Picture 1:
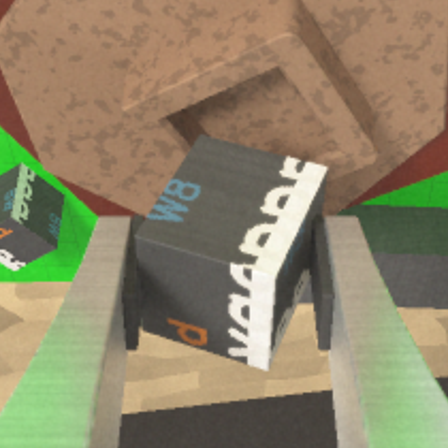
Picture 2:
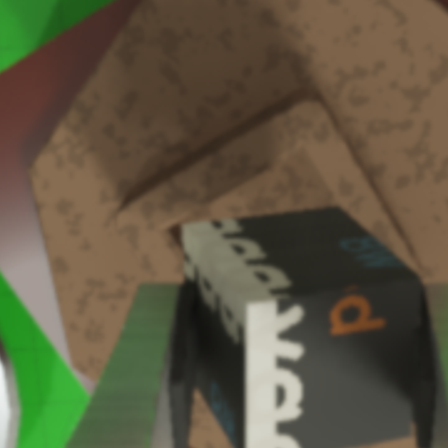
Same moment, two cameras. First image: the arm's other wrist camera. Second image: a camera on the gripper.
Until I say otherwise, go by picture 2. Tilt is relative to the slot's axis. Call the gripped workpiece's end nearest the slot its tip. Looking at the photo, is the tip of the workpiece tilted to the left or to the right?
To the left.
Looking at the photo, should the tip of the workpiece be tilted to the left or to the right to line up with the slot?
To the right.
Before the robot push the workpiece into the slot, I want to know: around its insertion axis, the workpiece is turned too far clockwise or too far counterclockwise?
Too far clockwise
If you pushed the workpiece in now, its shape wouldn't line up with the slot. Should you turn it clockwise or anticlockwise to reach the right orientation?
Turn it anticlockwise.
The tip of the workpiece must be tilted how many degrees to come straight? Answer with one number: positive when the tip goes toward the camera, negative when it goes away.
-4.1°
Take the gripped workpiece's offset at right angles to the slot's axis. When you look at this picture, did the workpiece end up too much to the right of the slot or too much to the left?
left
